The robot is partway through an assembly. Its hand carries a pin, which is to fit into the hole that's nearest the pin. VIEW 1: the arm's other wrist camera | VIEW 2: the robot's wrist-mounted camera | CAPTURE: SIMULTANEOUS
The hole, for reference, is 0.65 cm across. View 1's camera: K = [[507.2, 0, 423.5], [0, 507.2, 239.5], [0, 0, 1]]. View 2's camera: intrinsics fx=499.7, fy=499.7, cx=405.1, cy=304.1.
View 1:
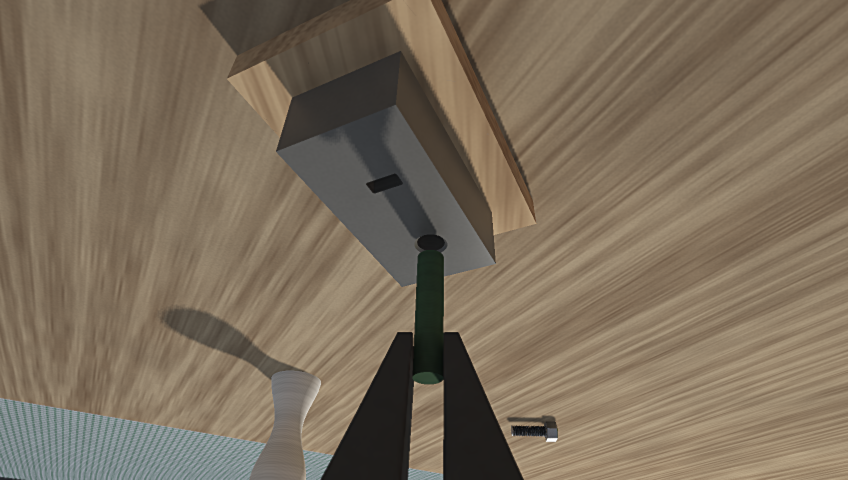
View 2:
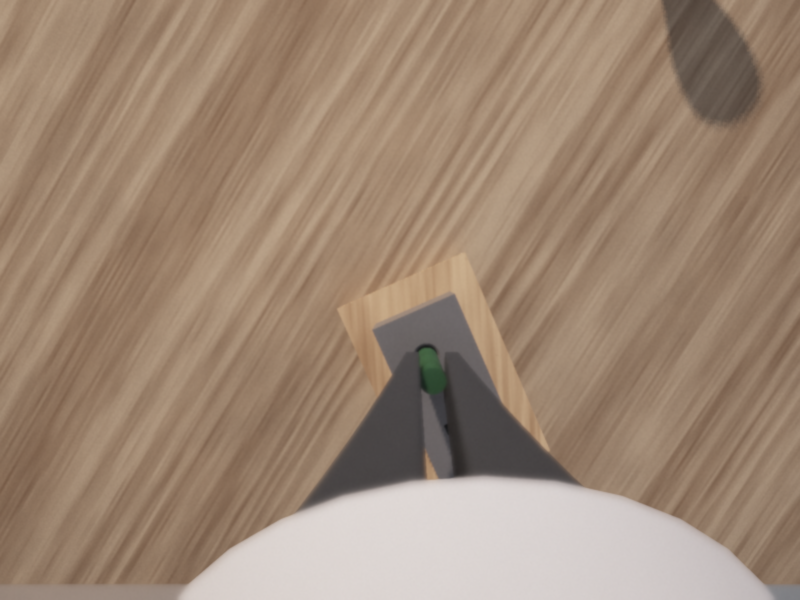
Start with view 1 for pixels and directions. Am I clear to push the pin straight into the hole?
Yes. It's lined up and straight, so guide it straight in.
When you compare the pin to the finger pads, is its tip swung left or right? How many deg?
0°
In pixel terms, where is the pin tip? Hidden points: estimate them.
(430, 257)
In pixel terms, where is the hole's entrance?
(430, 244)
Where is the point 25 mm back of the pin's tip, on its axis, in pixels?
(428, 359)
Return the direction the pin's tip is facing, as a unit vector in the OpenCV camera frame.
[0.03, -0.79, 0.62]
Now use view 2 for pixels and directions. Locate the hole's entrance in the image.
(426, 356)
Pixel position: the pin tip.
(427, 358)
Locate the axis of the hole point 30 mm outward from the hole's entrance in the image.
(432, 379)
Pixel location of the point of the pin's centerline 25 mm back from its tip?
(431, 377)
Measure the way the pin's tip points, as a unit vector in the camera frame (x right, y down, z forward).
[0.00, -0.07, 1.00]
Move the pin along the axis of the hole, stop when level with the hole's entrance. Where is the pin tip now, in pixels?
(426, 356)
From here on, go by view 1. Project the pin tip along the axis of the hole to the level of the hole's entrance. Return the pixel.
(430, 245)
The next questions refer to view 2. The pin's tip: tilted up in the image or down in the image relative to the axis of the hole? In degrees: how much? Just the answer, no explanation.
0°
